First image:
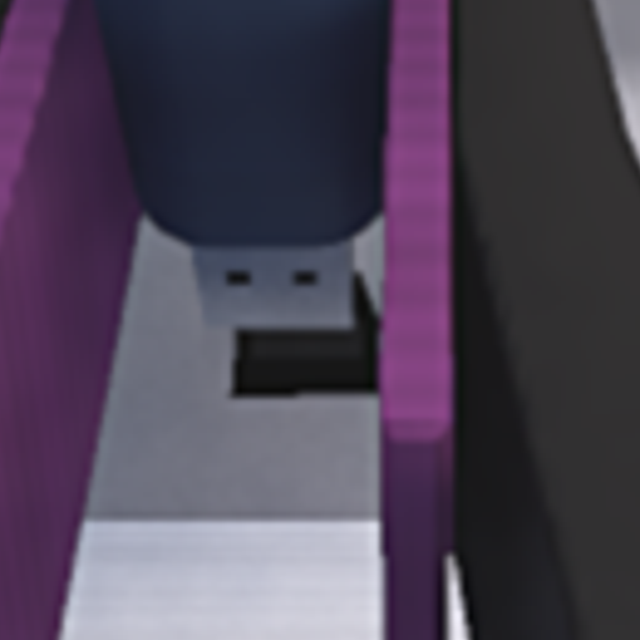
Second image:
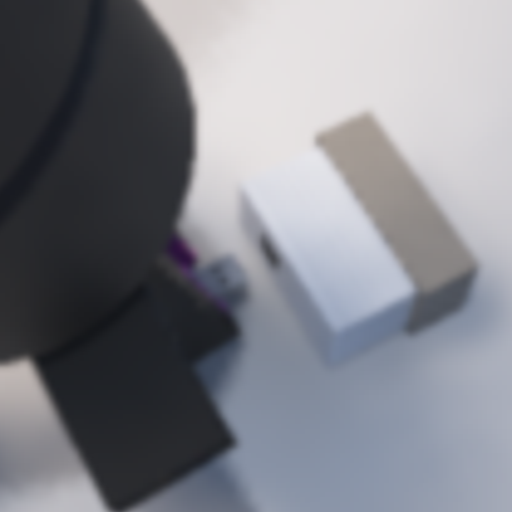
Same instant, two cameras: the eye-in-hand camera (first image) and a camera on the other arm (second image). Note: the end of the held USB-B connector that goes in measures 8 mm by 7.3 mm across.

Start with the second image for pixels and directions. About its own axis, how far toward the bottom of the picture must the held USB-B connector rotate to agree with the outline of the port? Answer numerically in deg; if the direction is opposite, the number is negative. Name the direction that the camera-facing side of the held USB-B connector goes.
0

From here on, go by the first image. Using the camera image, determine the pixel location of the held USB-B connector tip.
(282, 265)

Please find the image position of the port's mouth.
(307, 332)

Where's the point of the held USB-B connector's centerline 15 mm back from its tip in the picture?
(265, 120)

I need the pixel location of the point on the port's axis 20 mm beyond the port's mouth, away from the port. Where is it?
(289, 152)

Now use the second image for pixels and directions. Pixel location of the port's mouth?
(270, 254)

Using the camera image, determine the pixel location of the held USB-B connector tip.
(241, 271)

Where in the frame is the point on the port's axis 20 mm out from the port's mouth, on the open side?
(195, 289)

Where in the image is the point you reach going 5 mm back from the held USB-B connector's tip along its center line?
(222, 280)

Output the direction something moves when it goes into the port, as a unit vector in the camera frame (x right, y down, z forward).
[0.88, -0.41, 0.25]

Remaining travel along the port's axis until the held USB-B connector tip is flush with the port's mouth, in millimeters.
8.4 mm

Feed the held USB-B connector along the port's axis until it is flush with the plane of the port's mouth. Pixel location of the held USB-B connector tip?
(272, 257)

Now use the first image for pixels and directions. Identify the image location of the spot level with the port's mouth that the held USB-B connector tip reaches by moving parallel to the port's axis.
(290, 335)
